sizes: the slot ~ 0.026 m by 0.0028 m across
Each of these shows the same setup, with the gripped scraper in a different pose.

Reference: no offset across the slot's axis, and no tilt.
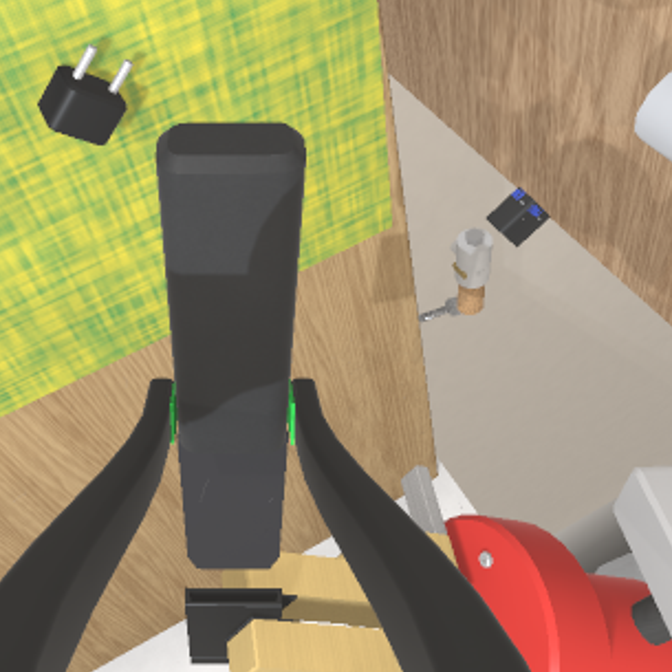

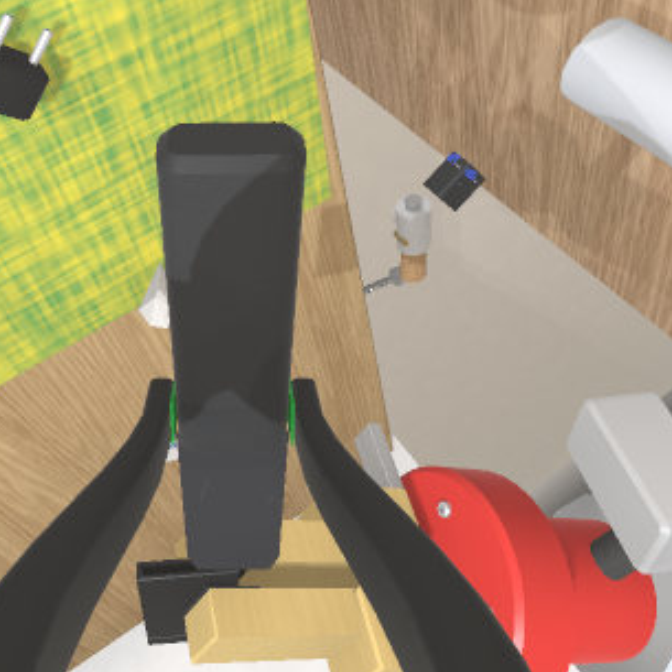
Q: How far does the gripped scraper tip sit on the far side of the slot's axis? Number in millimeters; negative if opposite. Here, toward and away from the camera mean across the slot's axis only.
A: -1.1

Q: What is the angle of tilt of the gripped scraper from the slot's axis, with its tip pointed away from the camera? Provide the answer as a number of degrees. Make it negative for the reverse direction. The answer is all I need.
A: 0

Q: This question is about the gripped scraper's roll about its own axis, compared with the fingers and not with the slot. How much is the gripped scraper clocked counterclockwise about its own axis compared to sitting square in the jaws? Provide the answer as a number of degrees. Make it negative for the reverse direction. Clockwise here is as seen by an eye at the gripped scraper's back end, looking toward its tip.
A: 0
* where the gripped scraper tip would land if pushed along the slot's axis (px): [233, 567]
